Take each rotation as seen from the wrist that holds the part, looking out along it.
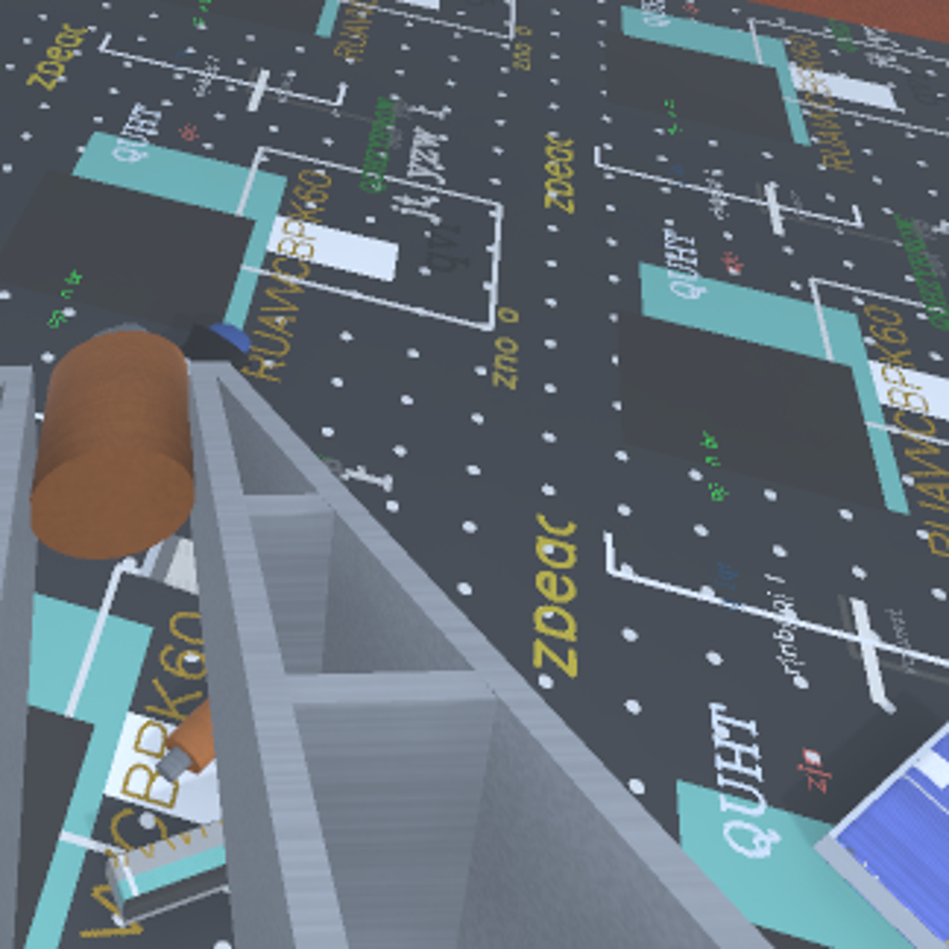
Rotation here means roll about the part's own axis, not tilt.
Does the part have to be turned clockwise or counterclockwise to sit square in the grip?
Clockwise
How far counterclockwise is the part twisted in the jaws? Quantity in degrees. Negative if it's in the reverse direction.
18
